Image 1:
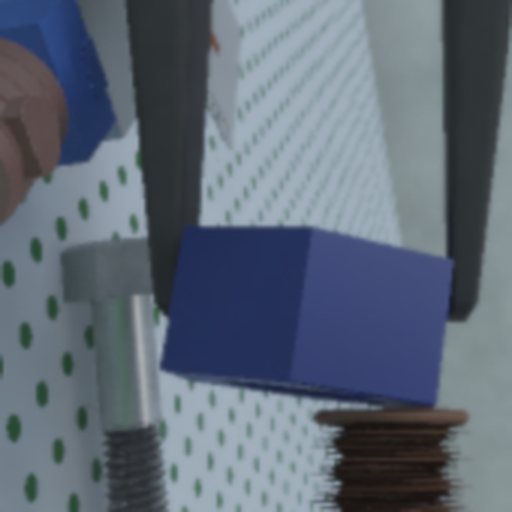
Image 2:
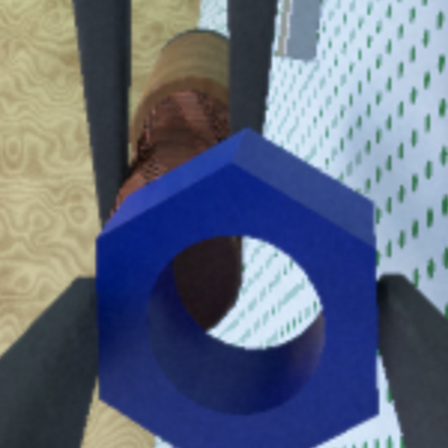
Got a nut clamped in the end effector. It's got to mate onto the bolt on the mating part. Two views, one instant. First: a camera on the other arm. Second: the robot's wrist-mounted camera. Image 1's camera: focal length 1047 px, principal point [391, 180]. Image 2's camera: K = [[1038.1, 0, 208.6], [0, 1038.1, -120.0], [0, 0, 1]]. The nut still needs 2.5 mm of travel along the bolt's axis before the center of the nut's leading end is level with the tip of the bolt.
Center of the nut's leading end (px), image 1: [303, 392]
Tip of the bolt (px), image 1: [391, 410]
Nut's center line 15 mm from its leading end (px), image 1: [318, 292]
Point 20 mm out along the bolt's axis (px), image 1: [391, 276]
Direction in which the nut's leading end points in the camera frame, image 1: [-0.12, 0.96, -0.25]
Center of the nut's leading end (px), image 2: [250, 269]
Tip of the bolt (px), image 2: [169, 271]
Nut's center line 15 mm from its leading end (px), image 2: [239, 308]
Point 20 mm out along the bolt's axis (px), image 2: [160, 324]
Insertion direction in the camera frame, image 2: [0.02, 0.00, 1.00]
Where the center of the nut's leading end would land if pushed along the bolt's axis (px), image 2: [250, 263]
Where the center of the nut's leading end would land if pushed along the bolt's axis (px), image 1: [303, 410]

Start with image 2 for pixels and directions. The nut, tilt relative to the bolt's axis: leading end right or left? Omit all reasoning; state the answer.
Right

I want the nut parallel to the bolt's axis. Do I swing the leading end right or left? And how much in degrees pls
7° left

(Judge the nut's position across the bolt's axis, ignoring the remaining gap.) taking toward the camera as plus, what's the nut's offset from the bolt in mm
+2 mm

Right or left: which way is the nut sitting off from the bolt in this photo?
right

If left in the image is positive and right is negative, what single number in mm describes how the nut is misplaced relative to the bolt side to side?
-13 mm
